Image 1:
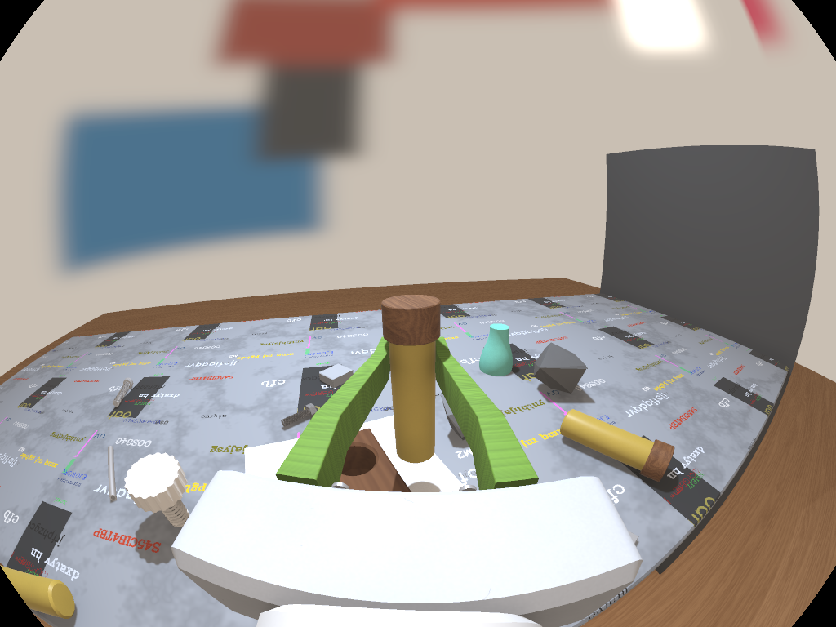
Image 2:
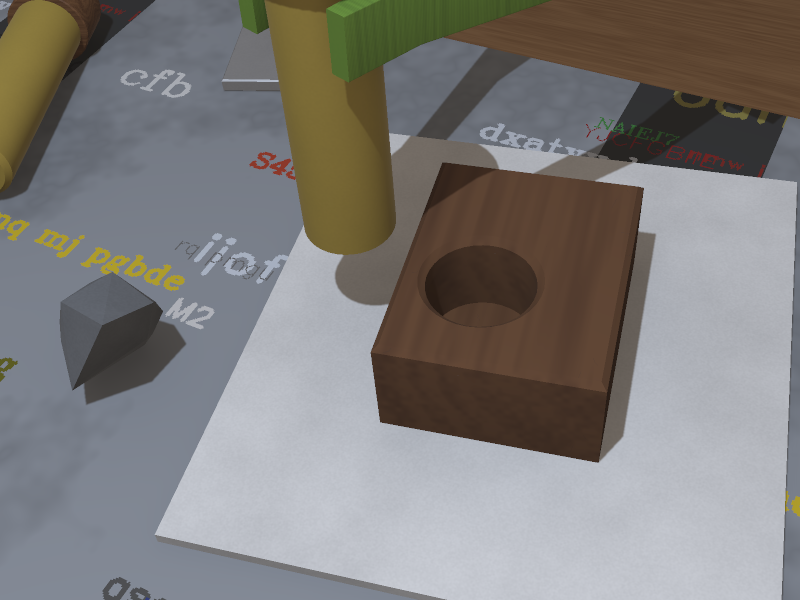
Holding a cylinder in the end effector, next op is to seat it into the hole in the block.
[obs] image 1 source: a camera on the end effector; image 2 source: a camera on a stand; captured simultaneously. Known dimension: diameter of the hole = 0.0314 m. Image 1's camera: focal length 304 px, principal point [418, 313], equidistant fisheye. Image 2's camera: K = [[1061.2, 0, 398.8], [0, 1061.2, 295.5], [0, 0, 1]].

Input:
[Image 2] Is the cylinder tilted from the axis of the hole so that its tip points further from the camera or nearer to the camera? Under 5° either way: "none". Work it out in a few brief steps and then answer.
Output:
If it were straight, the cylinder would be seen about 47° from end-on
It's seen about 46° from end-on
Its top leans 47 - 46 = 1° nearer to the camera, so its tip points further from the camera
So: none
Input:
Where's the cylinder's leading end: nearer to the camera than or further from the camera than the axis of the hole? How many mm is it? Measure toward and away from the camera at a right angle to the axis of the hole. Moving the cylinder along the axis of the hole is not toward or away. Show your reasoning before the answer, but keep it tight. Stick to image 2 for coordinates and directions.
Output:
Image 2: tip at [350, 226], hole at [480, 279]
Image 1: tip at [415, 452], hole at [353, 458]
Let g be the gap along the axis, d the offset away from image 2's camera, and s the offset to the right in image 2
s ≈ -35.8 mm
In image 2 it looks 16.3 mm out along the axis: 0.69 g + 0.72 d + 0.06 s = 16.3
In image 1 it looks -2.7 mm out along the axis: 0.73 g - 0.59 d - 0.34 s = -2.7
Solving: g = 0.2 mm, d = 25.4 mm
So: 25.4 mm further
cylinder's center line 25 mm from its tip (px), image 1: [414, 424]
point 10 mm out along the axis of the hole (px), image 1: [351, 447]
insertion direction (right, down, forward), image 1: [0.00, 0.96, 0.29]
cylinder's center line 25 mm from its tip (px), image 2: [342, 161]
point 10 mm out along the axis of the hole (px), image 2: [480, 254]
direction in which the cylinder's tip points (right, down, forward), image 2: [0.06, 0.67, 0.74]
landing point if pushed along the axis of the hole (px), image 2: [350, 227]
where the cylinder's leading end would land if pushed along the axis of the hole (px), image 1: [415, 452]
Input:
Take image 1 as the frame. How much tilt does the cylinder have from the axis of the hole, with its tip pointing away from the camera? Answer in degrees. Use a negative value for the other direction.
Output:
-1
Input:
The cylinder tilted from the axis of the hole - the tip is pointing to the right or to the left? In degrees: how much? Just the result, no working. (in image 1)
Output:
1° right
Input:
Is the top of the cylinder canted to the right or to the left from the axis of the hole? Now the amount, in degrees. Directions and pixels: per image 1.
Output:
1° left
